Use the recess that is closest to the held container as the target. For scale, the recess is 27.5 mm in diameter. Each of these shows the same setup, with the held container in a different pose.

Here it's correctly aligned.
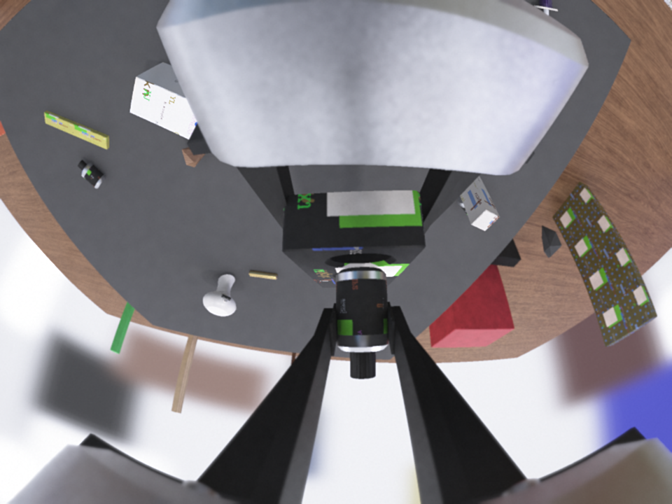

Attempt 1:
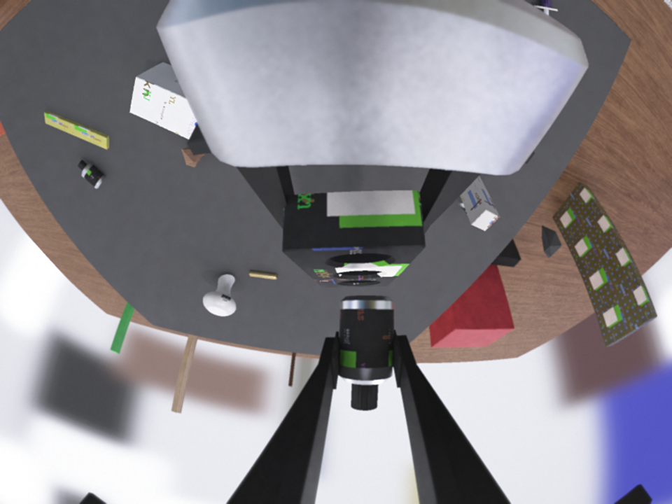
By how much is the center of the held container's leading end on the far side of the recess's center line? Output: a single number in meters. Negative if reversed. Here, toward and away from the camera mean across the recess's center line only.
-0.005

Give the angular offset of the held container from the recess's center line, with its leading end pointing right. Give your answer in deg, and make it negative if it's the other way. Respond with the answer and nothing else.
+2

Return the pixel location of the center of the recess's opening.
(360,261)

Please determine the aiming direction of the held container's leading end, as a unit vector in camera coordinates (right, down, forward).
[0.03, -0.97, 0.24]

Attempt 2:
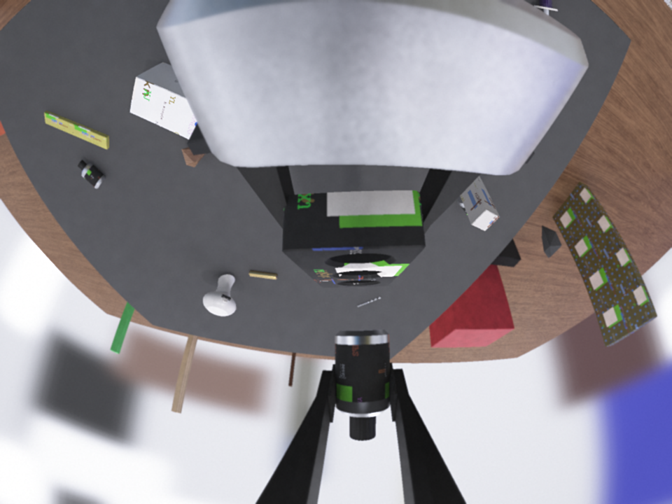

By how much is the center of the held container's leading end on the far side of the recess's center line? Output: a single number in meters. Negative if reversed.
-0.005

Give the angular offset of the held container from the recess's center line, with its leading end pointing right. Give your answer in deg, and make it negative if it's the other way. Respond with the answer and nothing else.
0

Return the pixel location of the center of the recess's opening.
(360,261)

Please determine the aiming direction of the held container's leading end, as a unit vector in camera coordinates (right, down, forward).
[-0.01, -0.96, 0.27]
